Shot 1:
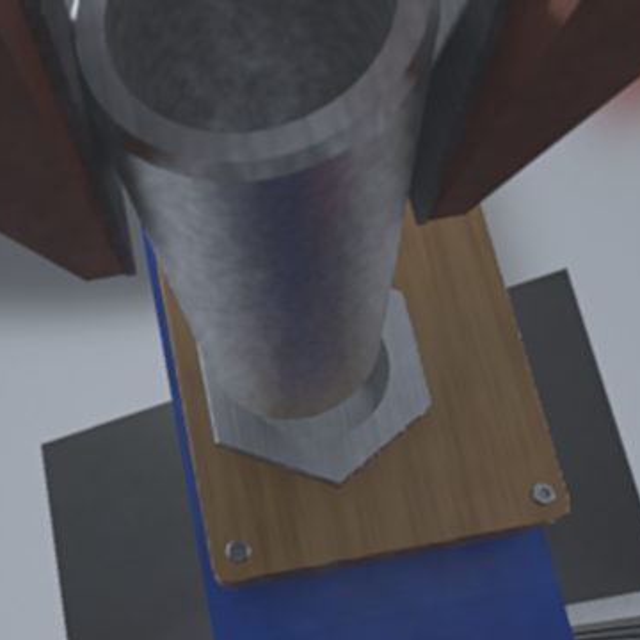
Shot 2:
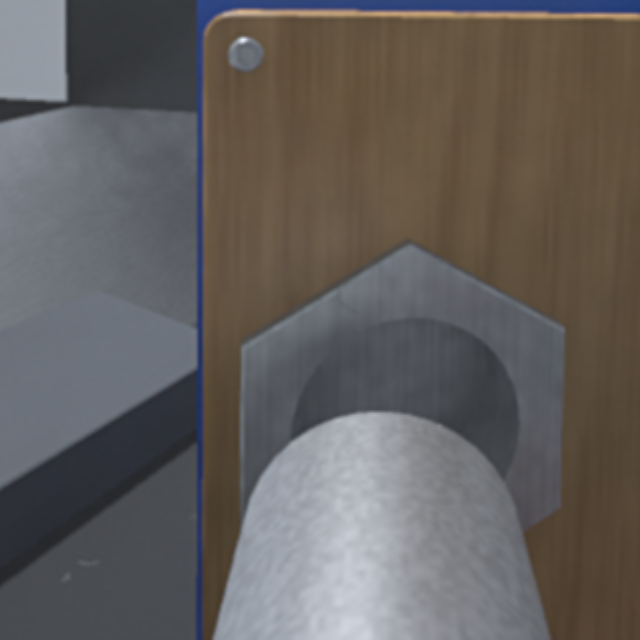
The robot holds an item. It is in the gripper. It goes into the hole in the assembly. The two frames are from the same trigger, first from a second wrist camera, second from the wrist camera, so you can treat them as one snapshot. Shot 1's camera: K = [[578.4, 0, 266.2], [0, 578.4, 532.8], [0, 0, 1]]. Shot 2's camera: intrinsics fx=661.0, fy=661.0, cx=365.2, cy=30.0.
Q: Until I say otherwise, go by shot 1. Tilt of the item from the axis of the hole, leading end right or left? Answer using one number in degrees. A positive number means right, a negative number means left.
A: +8
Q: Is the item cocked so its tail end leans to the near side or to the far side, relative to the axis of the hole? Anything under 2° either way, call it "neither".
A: near side
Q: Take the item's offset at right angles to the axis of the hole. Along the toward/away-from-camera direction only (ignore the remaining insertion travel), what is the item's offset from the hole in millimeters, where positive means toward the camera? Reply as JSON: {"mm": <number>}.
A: {"mm": 3.9}
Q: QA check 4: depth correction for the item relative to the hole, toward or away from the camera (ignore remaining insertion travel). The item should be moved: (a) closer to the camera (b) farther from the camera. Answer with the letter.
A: b
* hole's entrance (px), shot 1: (312, 364)
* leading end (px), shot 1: (291, 334)
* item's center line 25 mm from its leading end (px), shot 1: (279, 240)
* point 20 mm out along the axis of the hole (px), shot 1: (327, 307)
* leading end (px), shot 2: (381, 547)
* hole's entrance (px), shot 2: (407, 431)
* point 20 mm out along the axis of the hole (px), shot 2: (445, 556)
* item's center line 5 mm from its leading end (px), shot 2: (381, 589)
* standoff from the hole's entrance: 16.2 mm
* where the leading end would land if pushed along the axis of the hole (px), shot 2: (362, 448)
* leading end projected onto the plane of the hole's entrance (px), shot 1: (285, 377)
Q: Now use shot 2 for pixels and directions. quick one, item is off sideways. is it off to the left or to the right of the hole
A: to the left
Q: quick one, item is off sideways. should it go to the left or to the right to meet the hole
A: to the right
